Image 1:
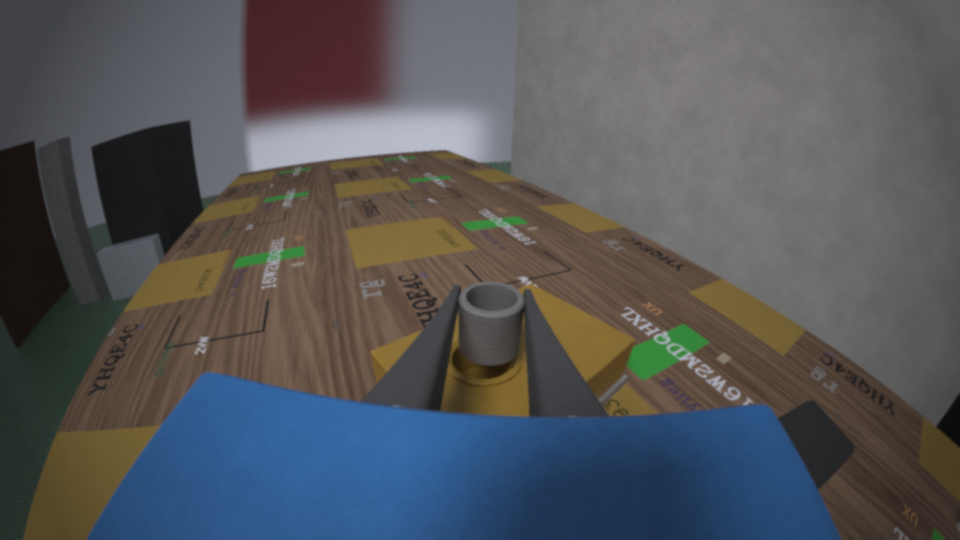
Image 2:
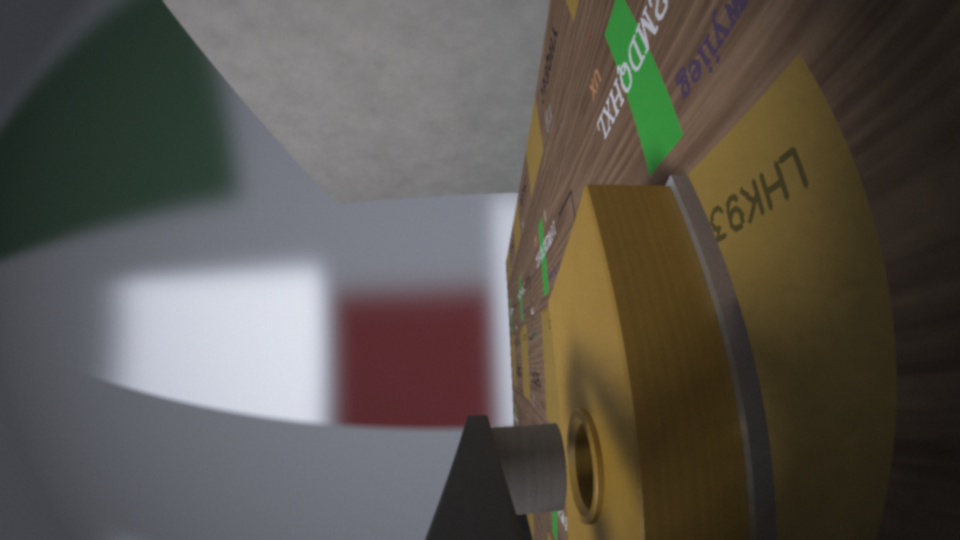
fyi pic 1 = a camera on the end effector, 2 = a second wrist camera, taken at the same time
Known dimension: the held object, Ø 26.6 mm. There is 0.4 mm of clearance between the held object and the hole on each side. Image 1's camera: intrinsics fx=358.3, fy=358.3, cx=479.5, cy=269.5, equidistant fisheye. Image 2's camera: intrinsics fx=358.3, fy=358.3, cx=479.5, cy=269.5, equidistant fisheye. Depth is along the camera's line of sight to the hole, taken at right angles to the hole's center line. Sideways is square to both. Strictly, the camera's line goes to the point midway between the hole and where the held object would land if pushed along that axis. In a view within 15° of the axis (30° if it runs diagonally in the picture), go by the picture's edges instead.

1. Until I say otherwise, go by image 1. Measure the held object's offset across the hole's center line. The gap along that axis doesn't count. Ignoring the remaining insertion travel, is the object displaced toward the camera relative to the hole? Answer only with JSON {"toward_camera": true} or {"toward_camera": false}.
{"toward_camera": true}
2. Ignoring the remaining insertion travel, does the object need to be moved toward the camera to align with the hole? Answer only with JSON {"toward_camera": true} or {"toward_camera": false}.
{"toward_camera": false}
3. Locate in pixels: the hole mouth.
(482, 355)
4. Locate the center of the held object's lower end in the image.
(489, 345)
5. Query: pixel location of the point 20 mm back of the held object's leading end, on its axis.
(491, 306)
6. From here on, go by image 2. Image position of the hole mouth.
(579, 467)
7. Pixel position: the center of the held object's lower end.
(557, 466)
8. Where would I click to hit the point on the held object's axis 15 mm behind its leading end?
(505, 470)
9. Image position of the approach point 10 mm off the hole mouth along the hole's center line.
(546, 470)
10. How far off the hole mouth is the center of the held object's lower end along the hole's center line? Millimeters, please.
7.1 mm
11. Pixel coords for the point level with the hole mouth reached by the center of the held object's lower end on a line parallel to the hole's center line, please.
(581, 463)
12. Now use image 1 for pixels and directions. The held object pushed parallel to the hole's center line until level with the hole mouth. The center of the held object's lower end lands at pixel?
(488, 357)
